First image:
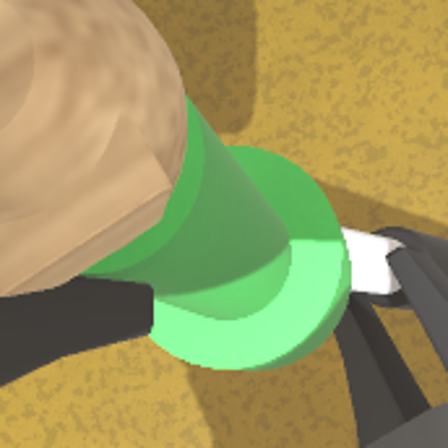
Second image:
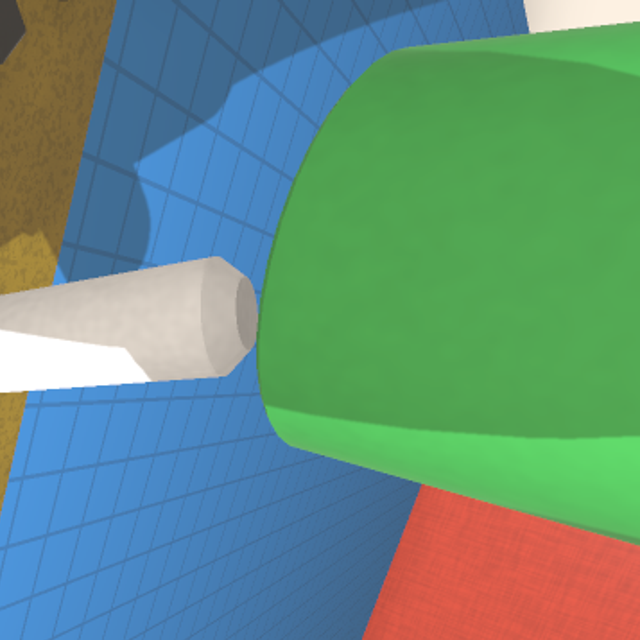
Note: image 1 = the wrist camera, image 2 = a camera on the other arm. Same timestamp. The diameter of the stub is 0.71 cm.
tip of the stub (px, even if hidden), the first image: [274, 246]
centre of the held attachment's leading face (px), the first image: [254, 276]
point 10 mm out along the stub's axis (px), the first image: [227, 238]
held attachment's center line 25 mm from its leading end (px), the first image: [210, 244]
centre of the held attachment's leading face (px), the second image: [358, 264]
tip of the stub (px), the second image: [247, 313]
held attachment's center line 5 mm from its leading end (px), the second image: [482, 276]
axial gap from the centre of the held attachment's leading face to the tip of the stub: 0.0060 m
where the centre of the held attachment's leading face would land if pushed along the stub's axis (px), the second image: [227, 285]
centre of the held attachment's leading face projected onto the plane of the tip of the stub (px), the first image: [282, 280]
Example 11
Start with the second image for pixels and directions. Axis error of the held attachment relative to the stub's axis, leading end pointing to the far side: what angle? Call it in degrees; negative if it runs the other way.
12.6
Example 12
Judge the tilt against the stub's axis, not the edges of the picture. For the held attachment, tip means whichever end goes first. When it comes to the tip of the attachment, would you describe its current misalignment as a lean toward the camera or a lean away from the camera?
Away
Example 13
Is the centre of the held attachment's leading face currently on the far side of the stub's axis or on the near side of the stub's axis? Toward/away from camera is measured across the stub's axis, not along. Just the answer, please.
near side
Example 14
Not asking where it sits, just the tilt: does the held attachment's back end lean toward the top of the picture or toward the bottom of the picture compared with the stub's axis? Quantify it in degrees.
15.5° down
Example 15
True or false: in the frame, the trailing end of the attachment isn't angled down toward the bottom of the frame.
False
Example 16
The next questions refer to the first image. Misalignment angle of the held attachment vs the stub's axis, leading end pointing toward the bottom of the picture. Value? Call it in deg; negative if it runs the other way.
5.2
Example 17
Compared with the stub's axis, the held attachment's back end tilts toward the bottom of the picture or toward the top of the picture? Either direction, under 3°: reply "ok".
up
